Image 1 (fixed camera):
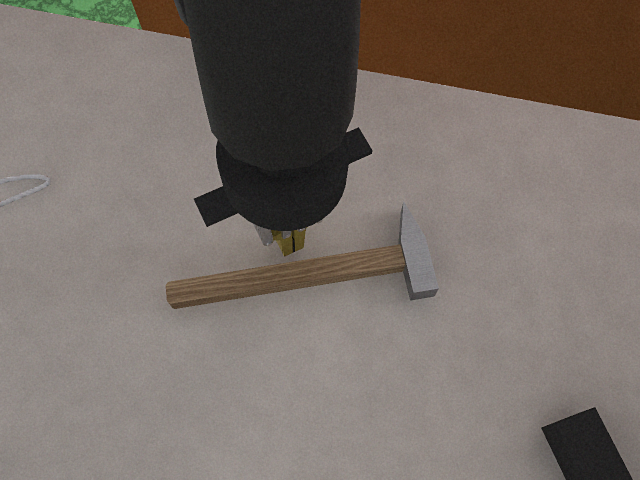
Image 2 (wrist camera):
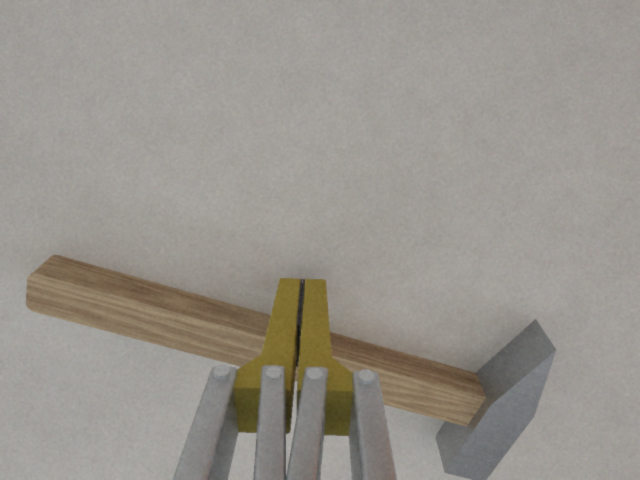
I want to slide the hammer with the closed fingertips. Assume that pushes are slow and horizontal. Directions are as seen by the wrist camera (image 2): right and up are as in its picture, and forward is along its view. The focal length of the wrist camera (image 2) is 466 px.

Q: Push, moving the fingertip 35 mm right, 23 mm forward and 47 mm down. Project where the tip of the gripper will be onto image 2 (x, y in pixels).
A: (383, 396)

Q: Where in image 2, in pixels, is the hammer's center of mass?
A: (461, 404)

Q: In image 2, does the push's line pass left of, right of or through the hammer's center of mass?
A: Left of it

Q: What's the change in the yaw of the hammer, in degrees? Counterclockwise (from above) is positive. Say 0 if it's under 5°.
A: 31

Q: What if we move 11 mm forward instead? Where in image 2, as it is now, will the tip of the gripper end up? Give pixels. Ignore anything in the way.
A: (303, 295)

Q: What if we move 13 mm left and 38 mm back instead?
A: (257, 313)

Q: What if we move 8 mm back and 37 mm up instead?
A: (301, 205)

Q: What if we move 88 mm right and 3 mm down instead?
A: (521, 305)
